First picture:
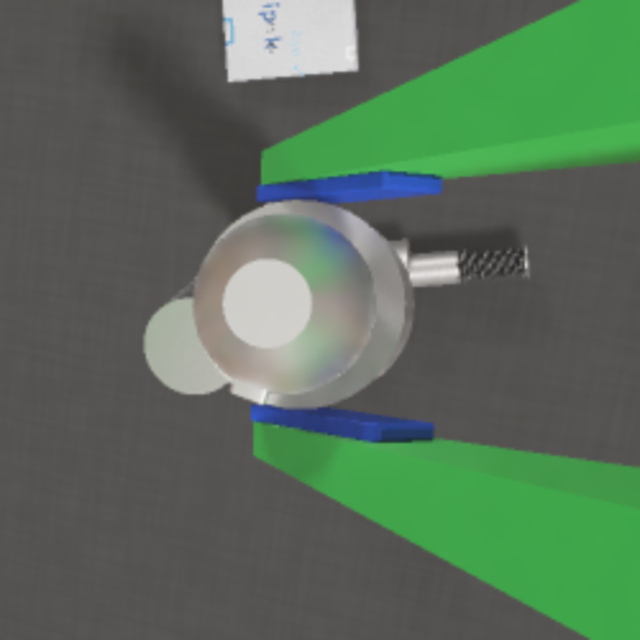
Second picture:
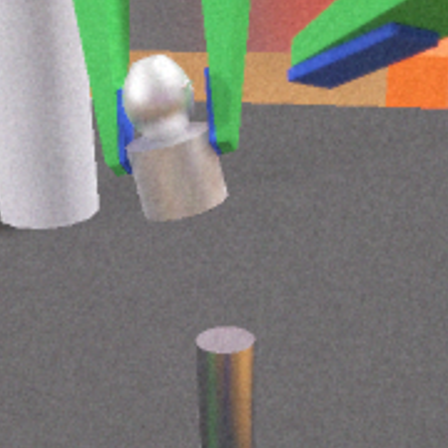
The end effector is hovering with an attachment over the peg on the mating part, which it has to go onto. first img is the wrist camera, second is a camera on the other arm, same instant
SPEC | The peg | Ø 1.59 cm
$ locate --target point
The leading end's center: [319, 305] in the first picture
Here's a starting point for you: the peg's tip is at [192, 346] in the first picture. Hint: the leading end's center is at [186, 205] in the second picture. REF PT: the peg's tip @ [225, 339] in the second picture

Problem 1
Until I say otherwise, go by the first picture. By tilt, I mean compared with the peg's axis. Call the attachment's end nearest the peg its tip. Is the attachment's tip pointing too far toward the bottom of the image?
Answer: Yes
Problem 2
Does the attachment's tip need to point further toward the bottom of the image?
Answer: No
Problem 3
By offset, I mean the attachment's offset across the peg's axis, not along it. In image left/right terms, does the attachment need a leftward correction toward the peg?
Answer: Yes
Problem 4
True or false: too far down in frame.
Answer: False
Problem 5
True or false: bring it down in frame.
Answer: True
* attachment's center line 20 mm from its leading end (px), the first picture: [297, 304]
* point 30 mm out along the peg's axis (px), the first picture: [142, 399]
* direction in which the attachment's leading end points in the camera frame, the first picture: [0.31, 0.00, 0.95]
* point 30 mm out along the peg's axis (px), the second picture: [223, 234]
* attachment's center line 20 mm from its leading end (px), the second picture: [168, 136]
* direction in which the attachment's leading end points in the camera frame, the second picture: [0.27, 0.87, 0.42]
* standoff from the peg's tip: 29.4 mm
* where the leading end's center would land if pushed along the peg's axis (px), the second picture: [189, 301]
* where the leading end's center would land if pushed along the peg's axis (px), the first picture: [344, 264]
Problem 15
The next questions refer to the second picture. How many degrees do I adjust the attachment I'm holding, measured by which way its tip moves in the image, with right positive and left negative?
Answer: -12°
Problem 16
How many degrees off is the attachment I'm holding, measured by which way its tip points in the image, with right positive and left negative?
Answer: 12°
